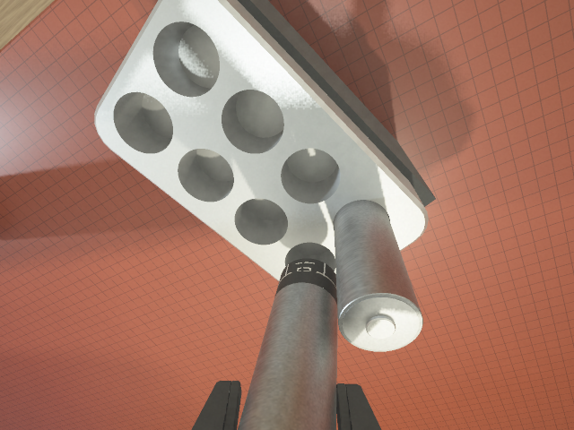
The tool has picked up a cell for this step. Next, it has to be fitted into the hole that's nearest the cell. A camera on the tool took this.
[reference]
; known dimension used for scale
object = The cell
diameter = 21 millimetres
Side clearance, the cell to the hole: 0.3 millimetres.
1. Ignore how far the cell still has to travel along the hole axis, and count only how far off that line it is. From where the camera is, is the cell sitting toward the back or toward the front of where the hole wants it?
front

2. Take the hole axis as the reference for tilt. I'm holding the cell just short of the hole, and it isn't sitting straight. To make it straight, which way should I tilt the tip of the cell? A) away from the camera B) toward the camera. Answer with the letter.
B

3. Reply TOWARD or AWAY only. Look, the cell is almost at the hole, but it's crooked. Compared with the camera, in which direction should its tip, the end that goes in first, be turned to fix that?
TOWARD

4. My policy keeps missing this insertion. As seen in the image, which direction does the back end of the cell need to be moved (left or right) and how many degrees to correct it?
Right, 2.9 degrees
